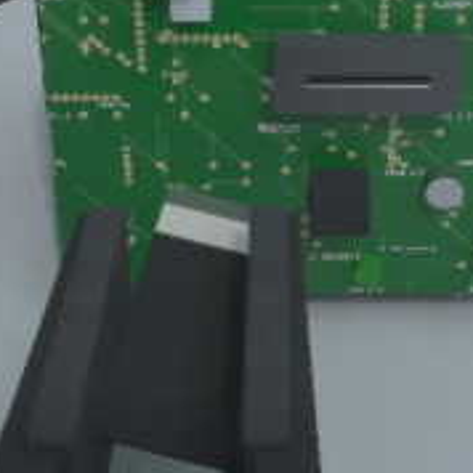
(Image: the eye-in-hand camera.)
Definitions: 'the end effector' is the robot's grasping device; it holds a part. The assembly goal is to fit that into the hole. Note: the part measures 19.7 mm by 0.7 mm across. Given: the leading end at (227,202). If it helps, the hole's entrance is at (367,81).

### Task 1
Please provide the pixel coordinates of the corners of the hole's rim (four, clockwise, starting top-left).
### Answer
(306,77), (428,77), (428,85), (306,85)

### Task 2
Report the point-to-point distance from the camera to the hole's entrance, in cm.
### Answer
15.7 cm

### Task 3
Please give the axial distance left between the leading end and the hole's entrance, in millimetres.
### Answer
9.7 mm

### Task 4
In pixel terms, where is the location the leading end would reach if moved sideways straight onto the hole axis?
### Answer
(373,116)

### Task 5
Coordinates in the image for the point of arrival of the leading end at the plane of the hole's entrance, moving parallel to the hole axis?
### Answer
(230,162)

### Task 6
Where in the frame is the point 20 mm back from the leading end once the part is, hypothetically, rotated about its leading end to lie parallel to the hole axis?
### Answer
(220,300)

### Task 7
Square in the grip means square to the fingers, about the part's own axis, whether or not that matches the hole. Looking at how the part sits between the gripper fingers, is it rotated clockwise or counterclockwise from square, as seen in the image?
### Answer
Clockwise

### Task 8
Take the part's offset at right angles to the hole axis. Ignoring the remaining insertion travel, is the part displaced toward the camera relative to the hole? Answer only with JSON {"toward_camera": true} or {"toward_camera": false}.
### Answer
{"toward_camera": false}

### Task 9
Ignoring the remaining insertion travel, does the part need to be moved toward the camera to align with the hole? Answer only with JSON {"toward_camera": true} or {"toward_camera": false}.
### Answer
{"toward_camera": true}

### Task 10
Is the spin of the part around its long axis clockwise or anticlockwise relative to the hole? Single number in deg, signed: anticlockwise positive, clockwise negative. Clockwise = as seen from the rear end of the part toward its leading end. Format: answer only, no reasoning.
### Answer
-12

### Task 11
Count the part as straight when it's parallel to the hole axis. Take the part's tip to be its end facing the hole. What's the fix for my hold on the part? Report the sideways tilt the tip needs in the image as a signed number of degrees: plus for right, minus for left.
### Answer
-7°
